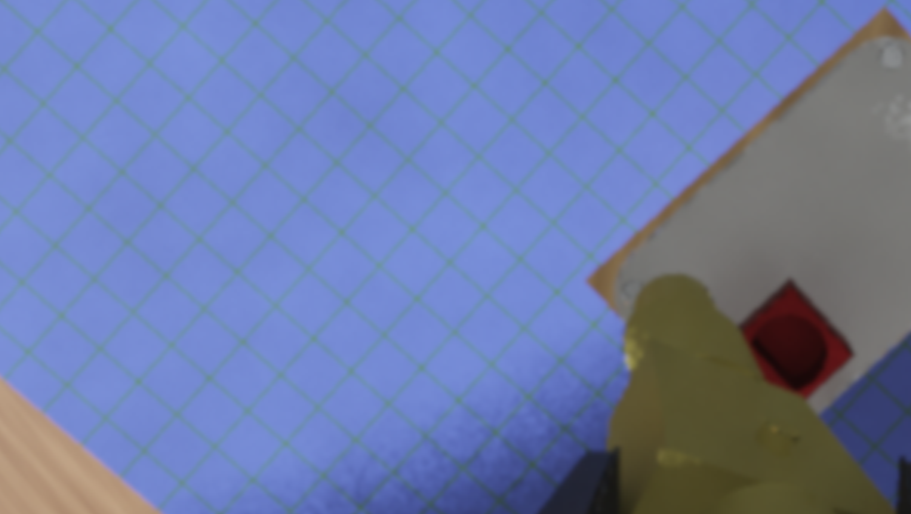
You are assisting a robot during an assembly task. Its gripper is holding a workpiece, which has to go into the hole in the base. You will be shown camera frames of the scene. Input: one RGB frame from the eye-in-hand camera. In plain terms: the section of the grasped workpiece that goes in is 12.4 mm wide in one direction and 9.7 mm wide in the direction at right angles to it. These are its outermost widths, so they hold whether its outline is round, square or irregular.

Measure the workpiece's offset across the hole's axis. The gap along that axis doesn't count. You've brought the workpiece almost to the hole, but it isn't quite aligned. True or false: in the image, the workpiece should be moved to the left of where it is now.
False
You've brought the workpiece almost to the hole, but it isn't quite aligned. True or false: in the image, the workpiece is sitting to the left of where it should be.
True
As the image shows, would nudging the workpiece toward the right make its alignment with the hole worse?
No
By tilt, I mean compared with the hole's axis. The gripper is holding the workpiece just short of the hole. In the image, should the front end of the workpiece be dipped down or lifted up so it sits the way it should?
down
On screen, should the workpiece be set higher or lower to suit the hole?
lower
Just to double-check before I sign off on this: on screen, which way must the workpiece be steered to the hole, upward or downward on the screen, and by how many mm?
Downward, 8.3 mm
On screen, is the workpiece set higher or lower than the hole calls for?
higher
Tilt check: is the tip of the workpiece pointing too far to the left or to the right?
left
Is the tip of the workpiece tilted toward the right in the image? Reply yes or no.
no
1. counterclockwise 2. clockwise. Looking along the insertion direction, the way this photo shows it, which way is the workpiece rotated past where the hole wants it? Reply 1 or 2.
1
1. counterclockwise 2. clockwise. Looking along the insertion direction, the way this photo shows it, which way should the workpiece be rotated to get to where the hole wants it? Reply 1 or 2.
2
